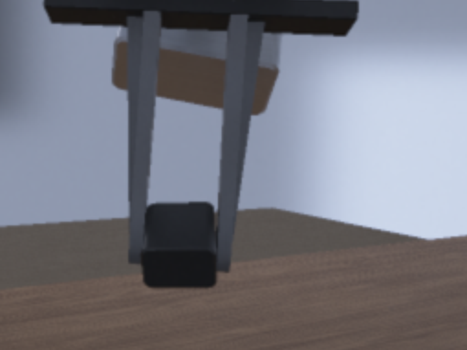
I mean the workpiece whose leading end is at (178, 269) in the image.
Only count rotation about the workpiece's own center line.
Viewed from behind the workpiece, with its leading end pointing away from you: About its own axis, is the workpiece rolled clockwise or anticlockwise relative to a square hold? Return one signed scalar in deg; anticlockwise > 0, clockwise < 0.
-7
